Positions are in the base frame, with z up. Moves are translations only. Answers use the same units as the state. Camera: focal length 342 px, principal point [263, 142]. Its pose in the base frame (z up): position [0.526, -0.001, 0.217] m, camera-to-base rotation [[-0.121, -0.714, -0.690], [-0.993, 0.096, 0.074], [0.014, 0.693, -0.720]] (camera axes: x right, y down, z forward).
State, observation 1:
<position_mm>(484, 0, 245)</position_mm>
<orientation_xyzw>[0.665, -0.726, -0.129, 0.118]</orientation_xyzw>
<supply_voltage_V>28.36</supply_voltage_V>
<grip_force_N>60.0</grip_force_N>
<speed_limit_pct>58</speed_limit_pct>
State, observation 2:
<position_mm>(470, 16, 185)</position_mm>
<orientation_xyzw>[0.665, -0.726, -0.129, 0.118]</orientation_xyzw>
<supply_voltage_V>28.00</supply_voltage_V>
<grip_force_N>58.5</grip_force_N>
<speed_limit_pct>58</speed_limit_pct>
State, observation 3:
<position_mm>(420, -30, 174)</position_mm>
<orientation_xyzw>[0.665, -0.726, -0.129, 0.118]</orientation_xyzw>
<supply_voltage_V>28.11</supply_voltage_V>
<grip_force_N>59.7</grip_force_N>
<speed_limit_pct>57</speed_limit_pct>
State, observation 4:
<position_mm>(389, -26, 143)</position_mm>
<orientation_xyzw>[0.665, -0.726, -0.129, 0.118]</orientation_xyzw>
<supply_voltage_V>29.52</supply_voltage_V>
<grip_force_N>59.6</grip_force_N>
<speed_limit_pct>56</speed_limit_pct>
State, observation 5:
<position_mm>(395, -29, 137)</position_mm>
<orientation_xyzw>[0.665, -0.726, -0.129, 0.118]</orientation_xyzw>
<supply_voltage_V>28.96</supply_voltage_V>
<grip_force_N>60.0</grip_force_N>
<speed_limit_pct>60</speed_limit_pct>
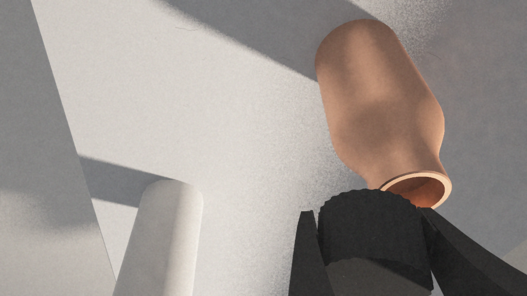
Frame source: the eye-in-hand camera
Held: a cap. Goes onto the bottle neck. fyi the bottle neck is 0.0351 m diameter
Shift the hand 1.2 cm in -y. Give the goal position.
(395, -41, 137)

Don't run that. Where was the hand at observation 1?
(484, 0, 245)

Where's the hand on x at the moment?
395
